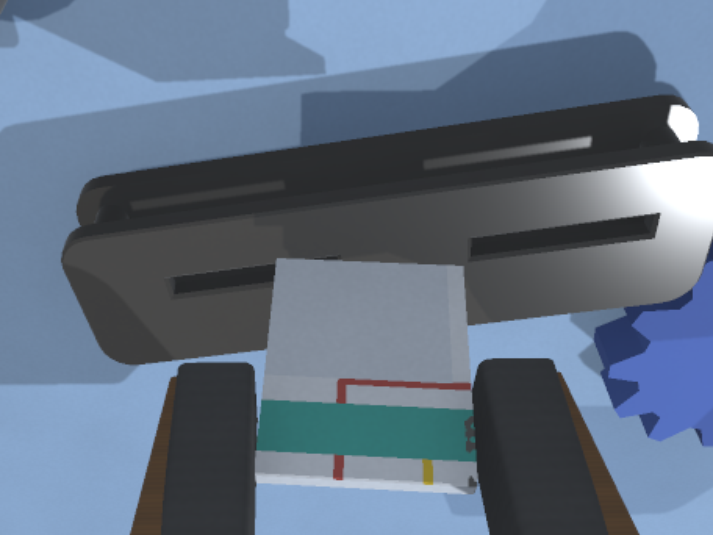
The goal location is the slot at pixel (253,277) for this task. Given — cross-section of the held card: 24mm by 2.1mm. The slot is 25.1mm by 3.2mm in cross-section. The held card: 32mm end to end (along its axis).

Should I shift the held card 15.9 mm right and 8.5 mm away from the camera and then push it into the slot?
No. That move goes the wrong way. Tilt the held card's rear end 5° right and 9° towards the camera, pivoting on its leading end. Twist it 8° counterclockwise, as seen from its rear end. Move the held card 15.9 mm left and 8.5 mm away from the camera. Then push it straight in.
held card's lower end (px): (368, 266)
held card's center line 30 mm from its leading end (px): (364, 468)
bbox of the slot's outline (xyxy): [167, 257, 339, 296]
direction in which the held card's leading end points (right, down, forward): [0.06, -0.85, 0.53]
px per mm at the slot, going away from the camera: 5.5
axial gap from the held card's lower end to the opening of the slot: 9.5 mm
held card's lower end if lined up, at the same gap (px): (252, 320)
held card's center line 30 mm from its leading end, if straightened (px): (390, 444)
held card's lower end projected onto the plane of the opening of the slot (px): (363, 224)
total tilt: 10°
